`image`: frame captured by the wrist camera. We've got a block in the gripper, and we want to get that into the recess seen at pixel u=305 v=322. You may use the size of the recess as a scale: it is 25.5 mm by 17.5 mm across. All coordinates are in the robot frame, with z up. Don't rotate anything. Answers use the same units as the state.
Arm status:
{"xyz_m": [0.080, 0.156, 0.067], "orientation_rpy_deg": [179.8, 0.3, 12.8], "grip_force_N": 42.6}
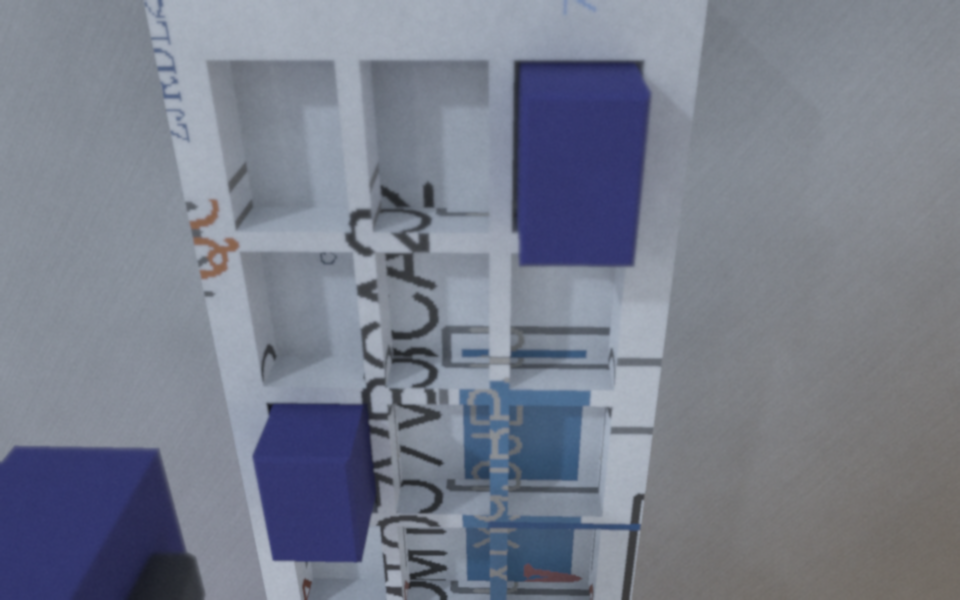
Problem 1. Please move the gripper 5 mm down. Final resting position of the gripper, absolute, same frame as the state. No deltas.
[0.080, 0.156, 0.062]
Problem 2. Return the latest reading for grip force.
42.6 N
